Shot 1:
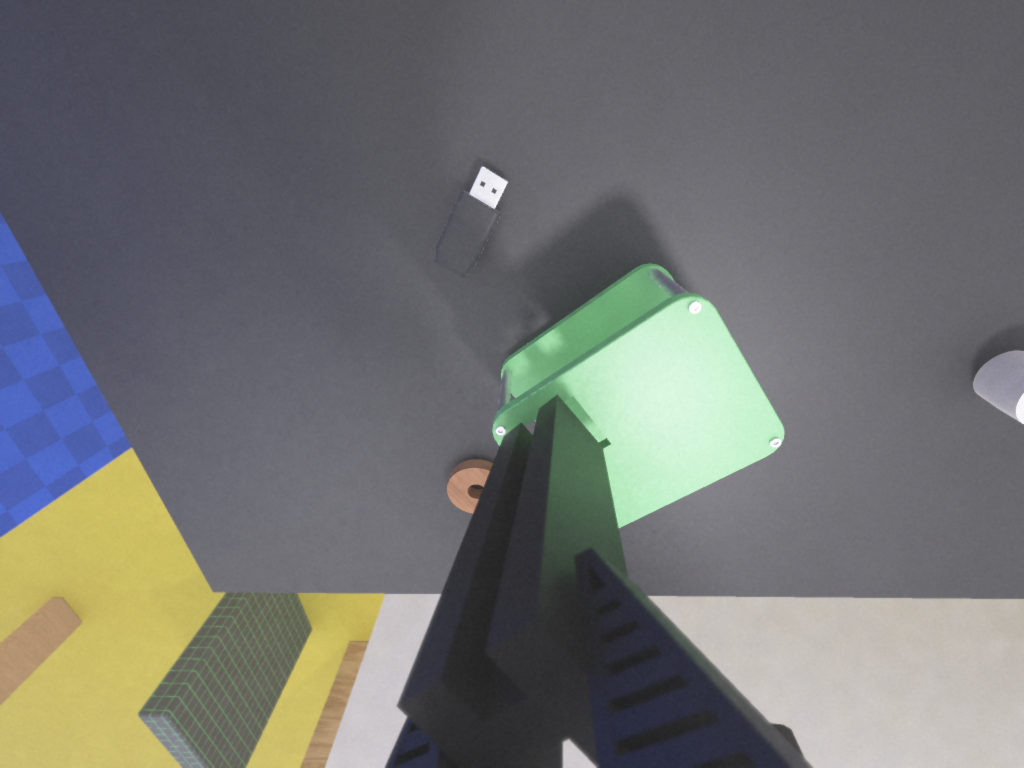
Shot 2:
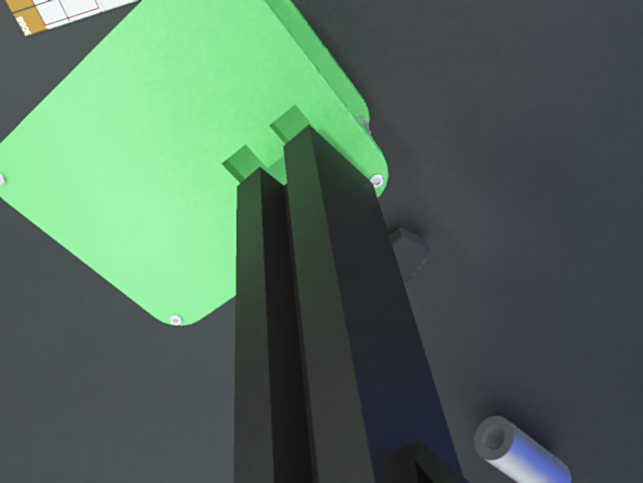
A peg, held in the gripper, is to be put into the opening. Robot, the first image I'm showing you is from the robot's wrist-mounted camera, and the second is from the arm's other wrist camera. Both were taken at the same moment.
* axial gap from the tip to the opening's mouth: 5.4 mm
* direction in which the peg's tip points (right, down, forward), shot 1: [0.13, -0.26, 0.96]
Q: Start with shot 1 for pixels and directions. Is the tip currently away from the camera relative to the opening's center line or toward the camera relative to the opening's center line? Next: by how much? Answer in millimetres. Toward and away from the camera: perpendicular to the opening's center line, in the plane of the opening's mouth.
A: toward, 2.5 mm
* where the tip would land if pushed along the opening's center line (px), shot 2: (306, 176)
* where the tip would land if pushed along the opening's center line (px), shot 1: (552, 433)
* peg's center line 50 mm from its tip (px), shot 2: (328, 332)
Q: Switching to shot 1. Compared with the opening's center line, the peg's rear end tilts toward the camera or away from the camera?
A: toward
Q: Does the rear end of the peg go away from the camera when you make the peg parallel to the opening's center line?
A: yes
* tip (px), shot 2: (306, 184)
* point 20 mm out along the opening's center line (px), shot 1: (567, 469)
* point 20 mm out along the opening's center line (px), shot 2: (286, 203)
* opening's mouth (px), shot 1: (563, 437)
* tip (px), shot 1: (552, 441)
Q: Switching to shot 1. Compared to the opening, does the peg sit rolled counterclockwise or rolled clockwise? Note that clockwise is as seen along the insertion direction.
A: counterclockwise
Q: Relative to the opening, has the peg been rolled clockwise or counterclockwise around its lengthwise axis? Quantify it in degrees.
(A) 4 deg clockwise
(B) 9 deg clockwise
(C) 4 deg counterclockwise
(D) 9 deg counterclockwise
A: C
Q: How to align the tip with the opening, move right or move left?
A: right
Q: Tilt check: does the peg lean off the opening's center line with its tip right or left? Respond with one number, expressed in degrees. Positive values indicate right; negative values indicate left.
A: 3
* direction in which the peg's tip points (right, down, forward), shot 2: [-0.12, -0.70, 0.71]
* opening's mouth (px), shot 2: (289, 170)
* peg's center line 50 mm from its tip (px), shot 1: (545, 513)
